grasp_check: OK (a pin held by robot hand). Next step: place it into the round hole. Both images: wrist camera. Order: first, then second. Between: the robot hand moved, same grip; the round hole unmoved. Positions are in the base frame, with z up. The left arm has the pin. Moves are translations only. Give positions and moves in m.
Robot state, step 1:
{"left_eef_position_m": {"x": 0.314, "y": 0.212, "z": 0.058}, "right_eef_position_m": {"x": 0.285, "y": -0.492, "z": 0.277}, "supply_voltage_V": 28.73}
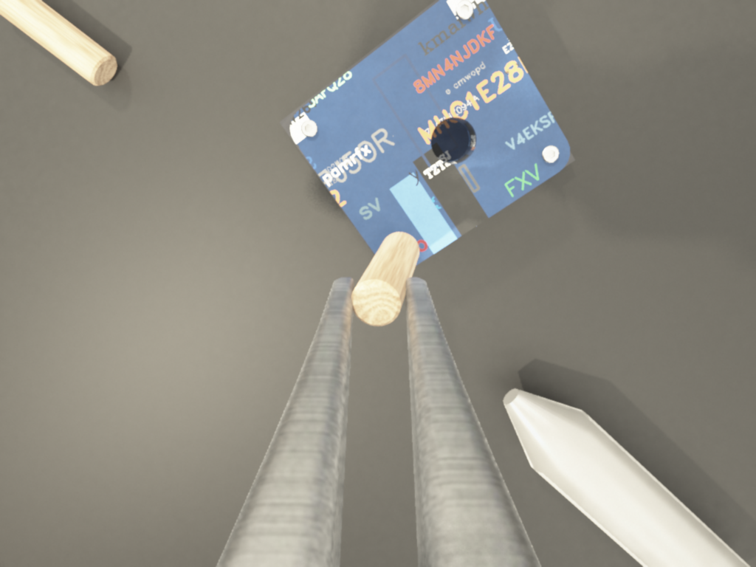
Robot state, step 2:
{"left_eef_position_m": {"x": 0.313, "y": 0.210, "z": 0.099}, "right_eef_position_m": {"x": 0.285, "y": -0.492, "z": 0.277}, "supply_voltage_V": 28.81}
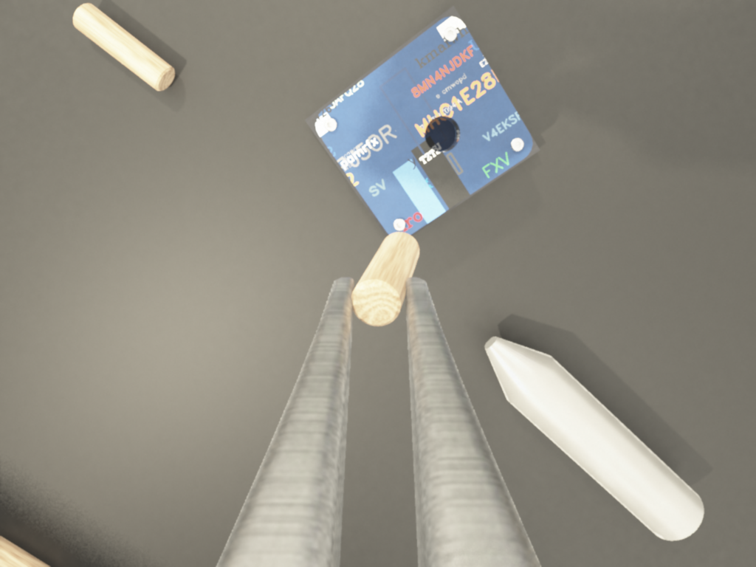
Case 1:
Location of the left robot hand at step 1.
{"x": 0.314, "y": 0.212, "z": 0.058}

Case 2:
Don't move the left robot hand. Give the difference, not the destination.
{"x": 0.000, "y": 0.000, "z": 0.000}
